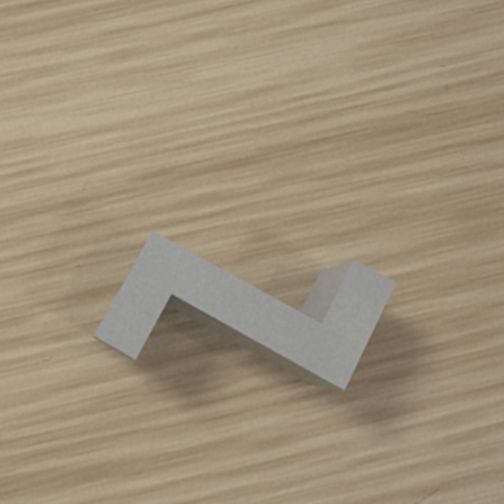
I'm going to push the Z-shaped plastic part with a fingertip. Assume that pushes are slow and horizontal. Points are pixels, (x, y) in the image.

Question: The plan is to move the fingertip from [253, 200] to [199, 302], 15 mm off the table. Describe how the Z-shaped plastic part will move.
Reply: It slides, and turns counterclockwise by about 20° (seen from above).
